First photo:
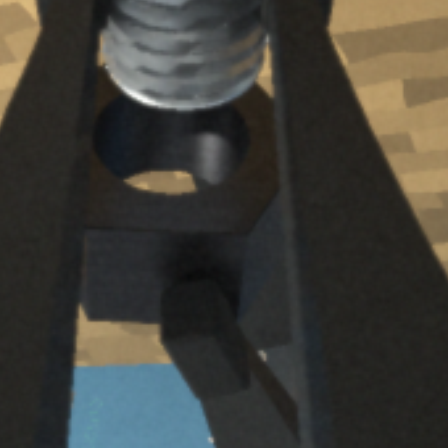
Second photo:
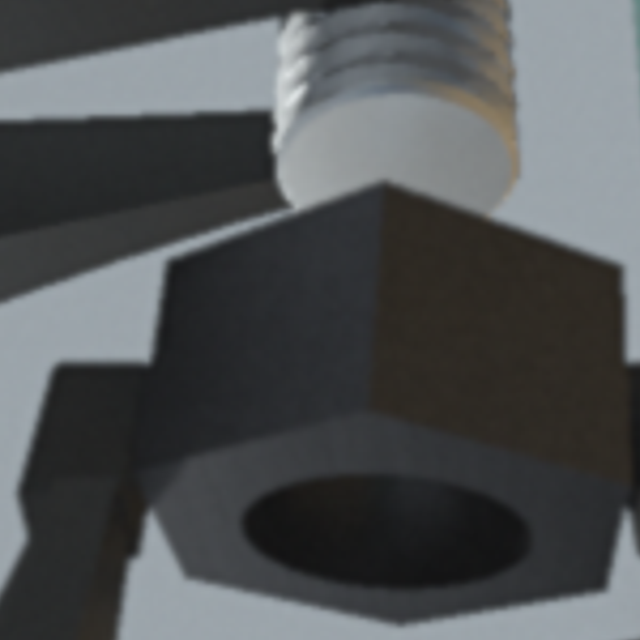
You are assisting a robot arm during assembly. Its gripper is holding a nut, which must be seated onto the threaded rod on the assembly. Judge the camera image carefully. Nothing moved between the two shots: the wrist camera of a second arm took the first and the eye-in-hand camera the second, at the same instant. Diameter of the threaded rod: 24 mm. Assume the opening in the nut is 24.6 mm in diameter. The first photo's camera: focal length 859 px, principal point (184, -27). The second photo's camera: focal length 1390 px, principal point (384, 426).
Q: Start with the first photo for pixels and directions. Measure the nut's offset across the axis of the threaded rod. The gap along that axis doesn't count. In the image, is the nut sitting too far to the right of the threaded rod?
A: No

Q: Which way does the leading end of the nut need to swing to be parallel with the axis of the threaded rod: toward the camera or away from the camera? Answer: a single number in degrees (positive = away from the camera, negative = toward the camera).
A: -4

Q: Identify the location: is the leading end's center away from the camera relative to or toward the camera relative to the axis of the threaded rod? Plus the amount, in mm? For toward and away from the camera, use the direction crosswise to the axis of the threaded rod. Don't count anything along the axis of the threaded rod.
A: Toward, 0.1 mm

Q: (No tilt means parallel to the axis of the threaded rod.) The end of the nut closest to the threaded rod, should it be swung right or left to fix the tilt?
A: It should be swung left.

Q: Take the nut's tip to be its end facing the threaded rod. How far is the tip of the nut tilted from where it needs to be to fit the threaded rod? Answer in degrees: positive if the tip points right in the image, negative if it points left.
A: +3°
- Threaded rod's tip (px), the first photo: (185, 55)
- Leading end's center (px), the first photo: (171, 133)
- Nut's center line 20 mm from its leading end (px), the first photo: (167, 222)
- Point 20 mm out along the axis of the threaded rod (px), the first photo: (184, 150)
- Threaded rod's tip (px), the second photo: (397, 175)
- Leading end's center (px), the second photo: (399, 329)
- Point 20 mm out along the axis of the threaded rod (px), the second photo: (400, 351)
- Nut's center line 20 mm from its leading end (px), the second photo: (386, 532)
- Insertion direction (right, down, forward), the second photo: [-0.01, -0.86, 0.50]
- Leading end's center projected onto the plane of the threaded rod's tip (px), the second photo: (397, 190)
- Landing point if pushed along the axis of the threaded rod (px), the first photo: (170, 55)

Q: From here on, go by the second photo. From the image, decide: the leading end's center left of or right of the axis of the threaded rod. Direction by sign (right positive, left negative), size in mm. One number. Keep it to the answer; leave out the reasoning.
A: -0.1
